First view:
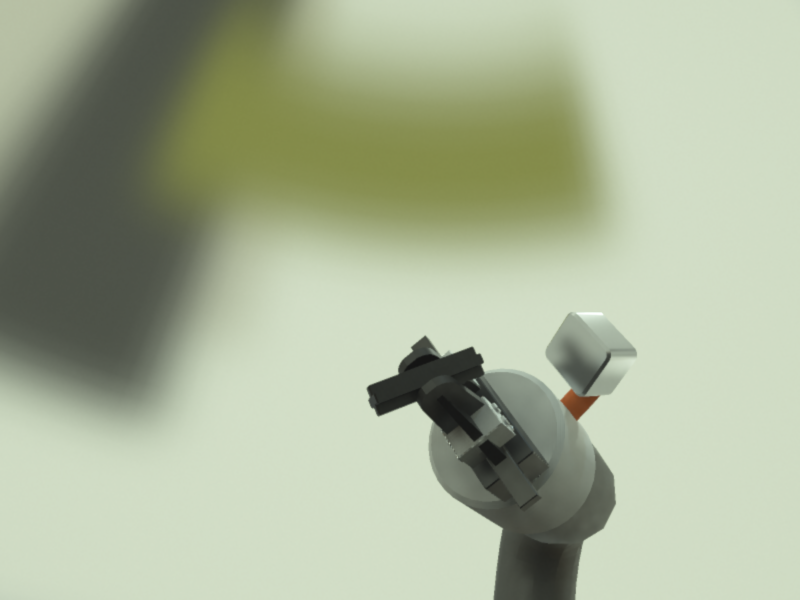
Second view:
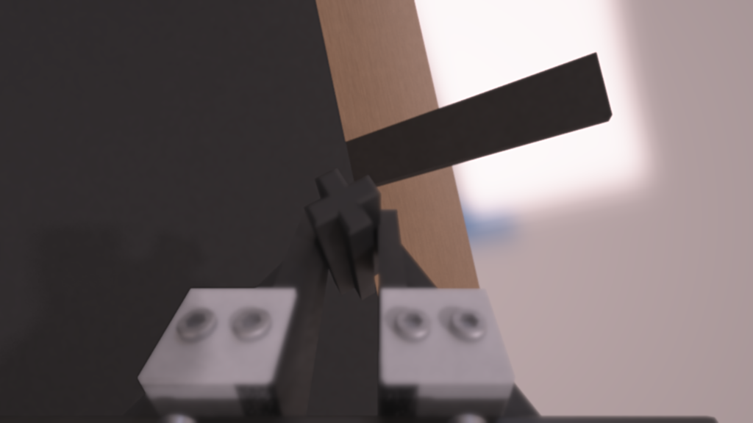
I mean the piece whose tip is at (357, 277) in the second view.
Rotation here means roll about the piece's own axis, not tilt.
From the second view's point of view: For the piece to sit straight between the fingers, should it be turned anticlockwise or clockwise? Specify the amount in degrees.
clockwise, 31 degrees
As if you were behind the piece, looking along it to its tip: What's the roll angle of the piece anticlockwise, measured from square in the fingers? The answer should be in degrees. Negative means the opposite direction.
31
